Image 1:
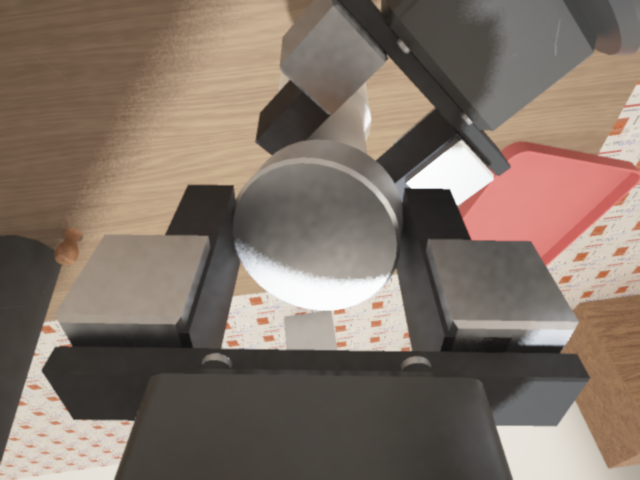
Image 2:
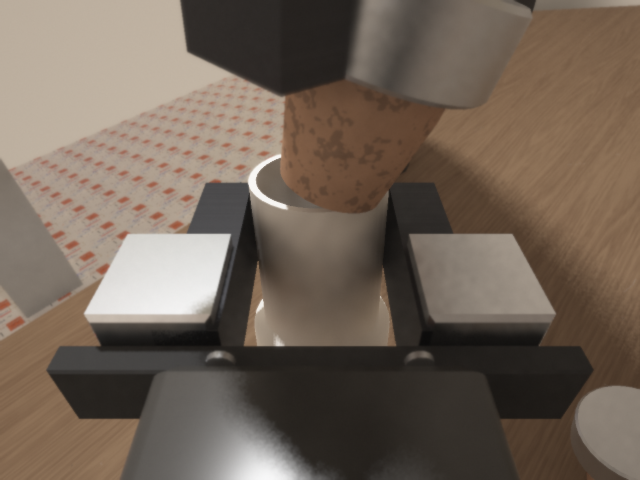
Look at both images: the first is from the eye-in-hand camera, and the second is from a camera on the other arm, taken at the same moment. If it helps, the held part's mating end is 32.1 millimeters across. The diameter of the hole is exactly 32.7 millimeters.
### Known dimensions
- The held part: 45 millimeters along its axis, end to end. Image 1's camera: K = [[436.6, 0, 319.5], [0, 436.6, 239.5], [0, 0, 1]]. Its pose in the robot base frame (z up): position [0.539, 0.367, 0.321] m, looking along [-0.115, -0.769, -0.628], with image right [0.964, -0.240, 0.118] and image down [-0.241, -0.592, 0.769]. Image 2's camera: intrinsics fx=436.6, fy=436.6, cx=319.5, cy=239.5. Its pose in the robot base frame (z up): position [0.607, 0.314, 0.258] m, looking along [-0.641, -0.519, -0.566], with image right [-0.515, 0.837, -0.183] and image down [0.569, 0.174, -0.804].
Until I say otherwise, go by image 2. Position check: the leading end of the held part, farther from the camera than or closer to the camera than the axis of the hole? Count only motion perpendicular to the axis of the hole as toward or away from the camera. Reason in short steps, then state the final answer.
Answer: Image 2: leading end at (330, 181), hole at (319, 176)
Image 1: leading end at (340, 178), hole at (322, 194)
Let g be the gap along the axis, d the offset away from image 2's camera, and s the offset to the right in image 2
s ≈ 2.9 mm
In image 2 it looks -1.4 mm out along the axis: 0.9 g + 0.45 d - 0.01 s = -1.4
In image 1 it looks 6.2 mm across the axis (right is positive): -0.7 d - 0.72 s = 6.2
Solving: g = 4.4 mm, d = -11.8 mm
Answer: closer
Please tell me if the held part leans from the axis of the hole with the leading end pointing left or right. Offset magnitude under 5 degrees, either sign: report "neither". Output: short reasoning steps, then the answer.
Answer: Leading end at (330, 181)
30 mm back along its center line: (379, 50)
If it were straight, that would be at (330, 41)
The difference has a component of 48.7 px right
At about 5.23 px/mm, that's 48.7 / 5.23 = 9.3 mm
Its rear end leans asin(9.3 / 30) = 18° that way, so its leading end points left
Answer: left
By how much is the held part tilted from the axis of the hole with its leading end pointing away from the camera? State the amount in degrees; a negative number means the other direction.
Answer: +2
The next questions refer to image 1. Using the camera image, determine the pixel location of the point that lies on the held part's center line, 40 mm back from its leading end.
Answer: (316, 234)
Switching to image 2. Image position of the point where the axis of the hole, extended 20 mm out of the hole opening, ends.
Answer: (317, 98)
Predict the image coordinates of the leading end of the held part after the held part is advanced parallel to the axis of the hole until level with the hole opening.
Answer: (331, 198)
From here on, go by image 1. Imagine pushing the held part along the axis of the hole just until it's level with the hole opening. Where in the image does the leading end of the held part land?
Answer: (340, 171)
